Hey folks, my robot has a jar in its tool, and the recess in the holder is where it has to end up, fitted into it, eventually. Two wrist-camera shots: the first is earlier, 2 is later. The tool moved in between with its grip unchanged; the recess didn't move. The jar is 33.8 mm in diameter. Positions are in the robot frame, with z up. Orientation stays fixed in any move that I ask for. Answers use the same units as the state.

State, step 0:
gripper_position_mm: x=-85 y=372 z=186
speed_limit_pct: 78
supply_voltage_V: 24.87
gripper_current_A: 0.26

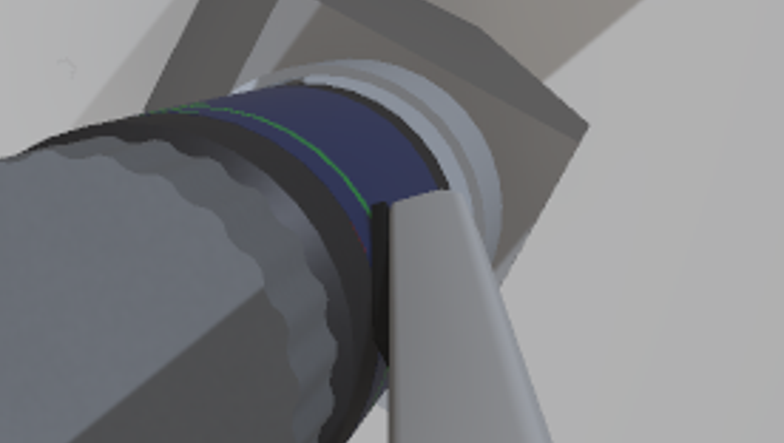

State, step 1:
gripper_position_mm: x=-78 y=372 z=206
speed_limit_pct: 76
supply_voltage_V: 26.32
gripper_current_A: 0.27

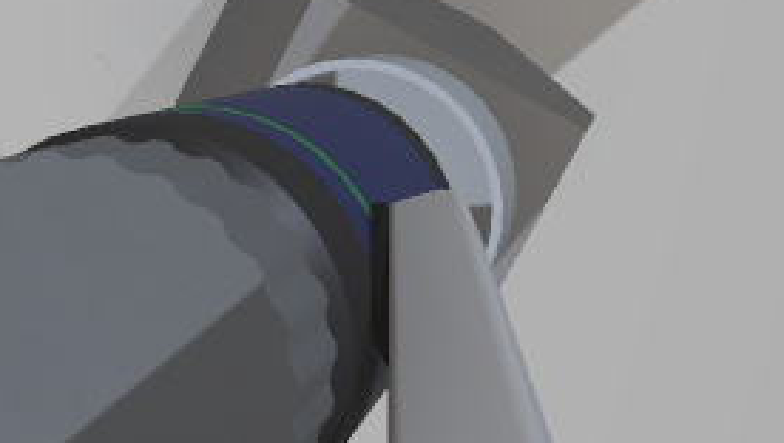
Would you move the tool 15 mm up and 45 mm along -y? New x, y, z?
x=-78 y=327 z=221

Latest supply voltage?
26.32 V
